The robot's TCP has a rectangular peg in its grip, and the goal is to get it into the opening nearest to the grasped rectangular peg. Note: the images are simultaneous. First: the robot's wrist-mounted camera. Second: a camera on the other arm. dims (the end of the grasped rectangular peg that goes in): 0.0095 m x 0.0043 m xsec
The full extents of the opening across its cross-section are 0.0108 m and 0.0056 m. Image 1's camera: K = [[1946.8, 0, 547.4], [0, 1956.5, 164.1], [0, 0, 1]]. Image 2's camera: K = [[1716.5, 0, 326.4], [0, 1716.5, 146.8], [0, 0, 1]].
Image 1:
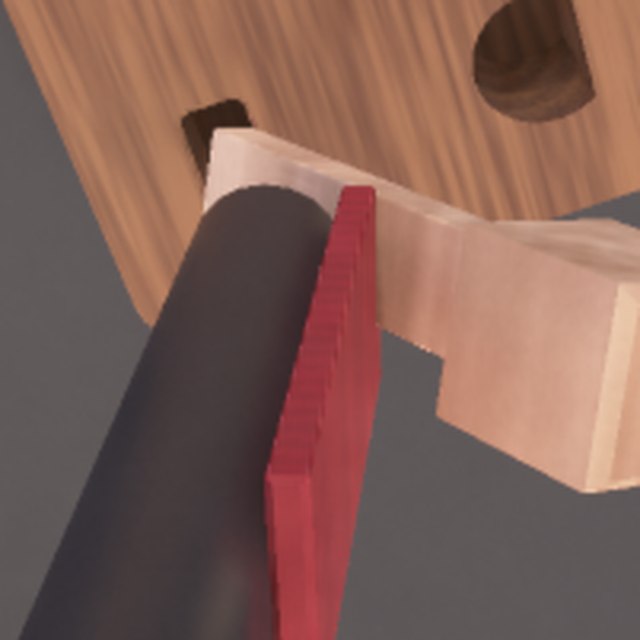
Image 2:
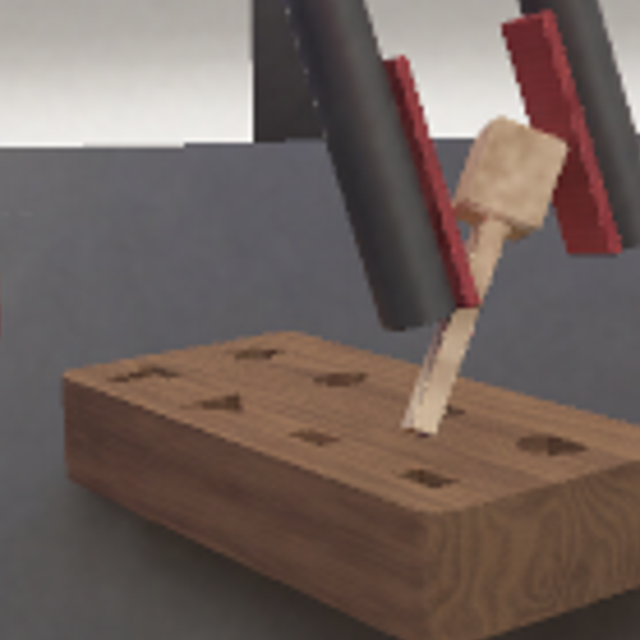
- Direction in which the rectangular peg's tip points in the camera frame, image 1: [-0.65, -0.23, 0.72]
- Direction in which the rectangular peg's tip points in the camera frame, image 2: [-0.35, 0.91, -0.23]
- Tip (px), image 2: (417, 432)
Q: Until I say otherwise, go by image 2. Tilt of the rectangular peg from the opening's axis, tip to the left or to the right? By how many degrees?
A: 21 degrees left
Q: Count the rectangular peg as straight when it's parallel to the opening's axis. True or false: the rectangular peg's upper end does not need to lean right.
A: true
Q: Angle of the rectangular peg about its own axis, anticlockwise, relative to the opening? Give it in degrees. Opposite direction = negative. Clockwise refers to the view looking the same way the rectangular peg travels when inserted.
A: -31
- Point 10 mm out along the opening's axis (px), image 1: (240, 219)
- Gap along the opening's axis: 7.1 mm
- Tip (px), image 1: (228, 184)
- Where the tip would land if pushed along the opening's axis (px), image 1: (221, 144)
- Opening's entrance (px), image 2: (426, 476)
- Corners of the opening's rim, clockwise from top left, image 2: (391, 472), (418, 466), (460, 480), (434, 487)
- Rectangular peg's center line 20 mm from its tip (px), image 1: (371, 247)
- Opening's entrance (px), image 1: (229, 160)
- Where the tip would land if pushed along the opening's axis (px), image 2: (418, 474)
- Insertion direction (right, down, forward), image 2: [0.02, 0.99, 0.11]
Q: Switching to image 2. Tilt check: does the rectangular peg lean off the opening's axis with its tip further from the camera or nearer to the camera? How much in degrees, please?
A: 22 degrees nearer
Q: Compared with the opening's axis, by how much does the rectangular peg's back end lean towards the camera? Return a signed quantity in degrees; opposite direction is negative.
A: -22
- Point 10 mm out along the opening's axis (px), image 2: (424, 416)
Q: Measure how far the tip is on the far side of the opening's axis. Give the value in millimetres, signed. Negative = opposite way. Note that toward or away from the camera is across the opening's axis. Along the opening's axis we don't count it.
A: 1.3
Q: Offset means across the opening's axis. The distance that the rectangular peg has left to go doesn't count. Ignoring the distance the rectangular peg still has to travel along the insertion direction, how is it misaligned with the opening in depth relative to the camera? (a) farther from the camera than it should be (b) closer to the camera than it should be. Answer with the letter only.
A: a
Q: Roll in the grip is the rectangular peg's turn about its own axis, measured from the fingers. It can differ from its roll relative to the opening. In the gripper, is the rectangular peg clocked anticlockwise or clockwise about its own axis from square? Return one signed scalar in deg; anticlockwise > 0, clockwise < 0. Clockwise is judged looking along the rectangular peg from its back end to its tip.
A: -12
